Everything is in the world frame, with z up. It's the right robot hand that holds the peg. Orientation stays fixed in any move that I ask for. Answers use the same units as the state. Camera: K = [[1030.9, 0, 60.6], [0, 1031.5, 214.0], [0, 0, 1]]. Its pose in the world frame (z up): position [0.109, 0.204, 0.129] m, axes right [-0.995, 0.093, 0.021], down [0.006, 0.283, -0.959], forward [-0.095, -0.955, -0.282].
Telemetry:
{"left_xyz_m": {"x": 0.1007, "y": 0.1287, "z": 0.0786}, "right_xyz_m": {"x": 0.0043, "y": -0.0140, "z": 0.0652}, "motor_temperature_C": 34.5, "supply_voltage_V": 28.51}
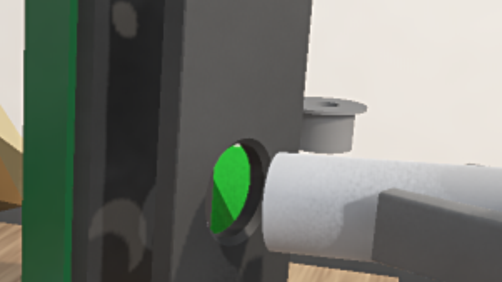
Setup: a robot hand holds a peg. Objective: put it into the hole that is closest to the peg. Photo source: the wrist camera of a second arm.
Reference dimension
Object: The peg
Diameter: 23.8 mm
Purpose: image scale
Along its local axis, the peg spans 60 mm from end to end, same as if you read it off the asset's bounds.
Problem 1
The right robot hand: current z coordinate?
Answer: 0.0652 m
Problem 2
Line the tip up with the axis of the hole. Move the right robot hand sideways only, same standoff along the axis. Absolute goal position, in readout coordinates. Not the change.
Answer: {"x": 0.0043, "y": -0.0140, "z": 0.0653}
